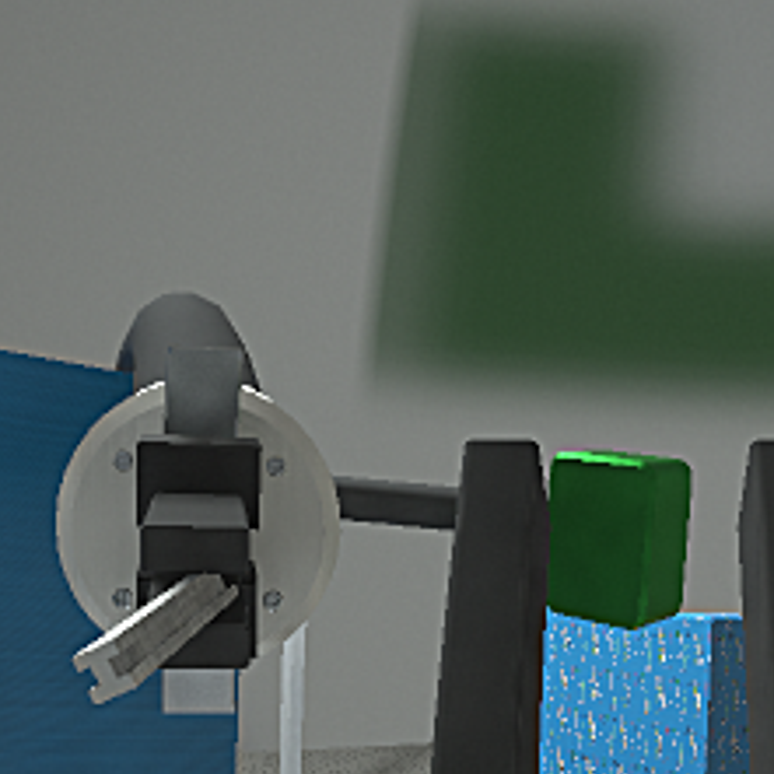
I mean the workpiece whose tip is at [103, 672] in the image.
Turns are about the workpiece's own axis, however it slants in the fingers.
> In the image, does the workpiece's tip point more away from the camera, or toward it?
Toward
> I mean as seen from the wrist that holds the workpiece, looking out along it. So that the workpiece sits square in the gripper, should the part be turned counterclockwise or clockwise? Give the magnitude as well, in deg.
Counterclockwise, 28°
